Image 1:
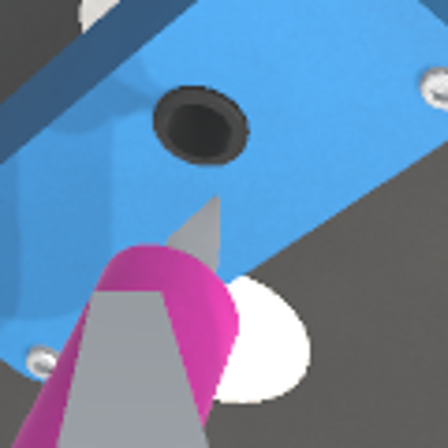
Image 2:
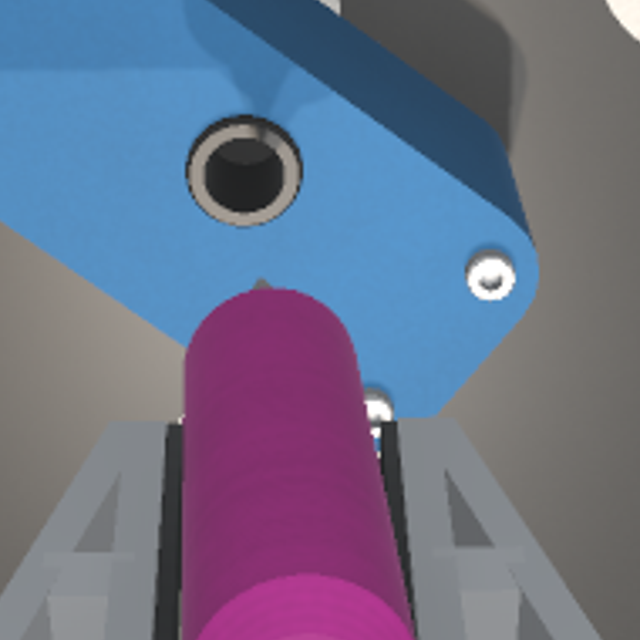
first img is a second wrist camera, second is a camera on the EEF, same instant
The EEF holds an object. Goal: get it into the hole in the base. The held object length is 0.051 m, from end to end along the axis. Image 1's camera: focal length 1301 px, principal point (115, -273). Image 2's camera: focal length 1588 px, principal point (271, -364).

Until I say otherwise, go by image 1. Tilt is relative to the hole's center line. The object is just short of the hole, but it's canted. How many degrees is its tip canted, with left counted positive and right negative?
-7°
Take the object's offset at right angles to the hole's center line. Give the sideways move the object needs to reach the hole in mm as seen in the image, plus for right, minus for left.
-3.7 mm
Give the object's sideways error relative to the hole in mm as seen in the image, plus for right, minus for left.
+3.7 mm
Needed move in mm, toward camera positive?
-2.2 mm
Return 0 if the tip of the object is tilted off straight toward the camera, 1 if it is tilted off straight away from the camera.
1
